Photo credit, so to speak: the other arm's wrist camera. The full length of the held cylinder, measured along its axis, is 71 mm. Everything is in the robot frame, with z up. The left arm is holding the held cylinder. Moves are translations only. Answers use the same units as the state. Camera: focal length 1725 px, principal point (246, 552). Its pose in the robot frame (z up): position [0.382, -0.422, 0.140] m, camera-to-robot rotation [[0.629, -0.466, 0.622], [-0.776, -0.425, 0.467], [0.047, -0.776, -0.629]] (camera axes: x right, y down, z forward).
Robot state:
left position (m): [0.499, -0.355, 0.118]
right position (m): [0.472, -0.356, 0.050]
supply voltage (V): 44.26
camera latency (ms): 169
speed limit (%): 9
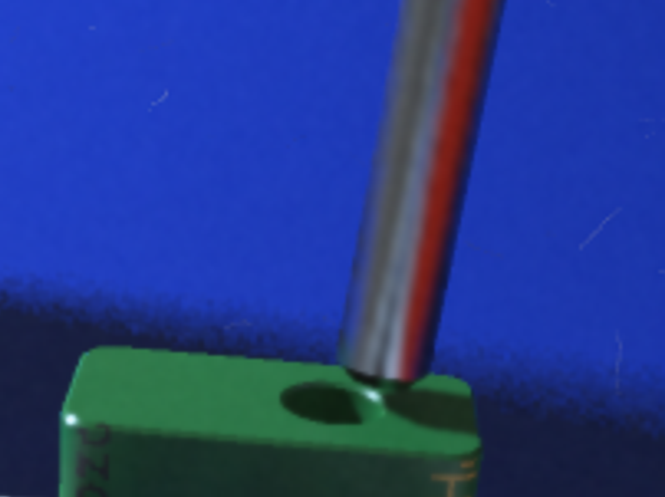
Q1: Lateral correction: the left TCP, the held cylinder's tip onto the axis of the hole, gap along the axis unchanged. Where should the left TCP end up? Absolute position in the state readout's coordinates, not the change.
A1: [0.496, -0.353, 0.118]
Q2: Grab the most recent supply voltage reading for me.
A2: 44.26 V
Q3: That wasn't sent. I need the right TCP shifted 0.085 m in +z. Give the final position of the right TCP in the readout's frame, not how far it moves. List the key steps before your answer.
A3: Now at [0.472, -0.356, 0.050]
Move by [0.000, 0.000, 0.085]
x: 0.472 + 0.000 = 0.472
y: -0.356 + 0.000 = -0.356
z: 0.050 + 0.085 = 0.135
So: [0.472, -0.356, 0.135]
